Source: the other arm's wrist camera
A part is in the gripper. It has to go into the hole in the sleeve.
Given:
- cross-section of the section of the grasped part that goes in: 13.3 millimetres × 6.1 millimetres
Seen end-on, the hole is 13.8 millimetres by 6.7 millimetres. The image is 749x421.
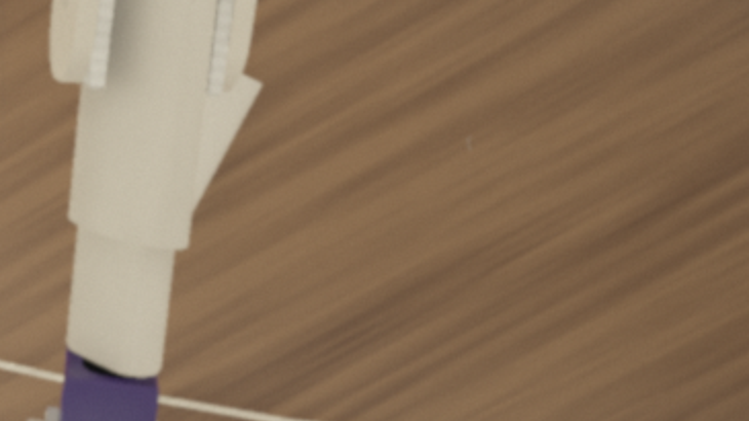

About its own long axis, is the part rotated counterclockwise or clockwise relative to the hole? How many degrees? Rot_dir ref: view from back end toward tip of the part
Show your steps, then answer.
Across its tip, its midline runs from [92, 361] to [131, 355]
Matched to the hole, that would run from [87, 355] to [137, 361]
So it's rolled about 40° counterclockwise
So: counterclockwise, 40°

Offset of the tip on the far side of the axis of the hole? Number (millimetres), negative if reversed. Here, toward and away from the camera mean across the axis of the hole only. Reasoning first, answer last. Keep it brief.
Tip at [112, 358], hole at [111, 358]
Gap along the axis ≈ 0.9 mm
Pushed straight in, it lands at [111, 365]
Its miss has a component of 6.4 px towards the camera
Scale that way ≈ 2.63 px/mm
Offset = 6.4 / 2.63 = 2.4 mm
So: -2.4

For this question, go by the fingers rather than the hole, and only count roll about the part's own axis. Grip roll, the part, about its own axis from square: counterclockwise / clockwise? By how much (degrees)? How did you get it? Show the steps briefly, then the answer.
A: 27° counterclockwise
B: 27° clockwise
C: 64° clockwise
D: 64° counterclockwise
Across its tip, its midline runs from [92, 361] to [131, 355]
Square in the fingers, that would run from [87, 357] to [136, 359]
So it's rolled about 27° counterclockwise
So: A

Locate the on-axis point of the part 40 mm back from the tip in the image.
[149, 13]
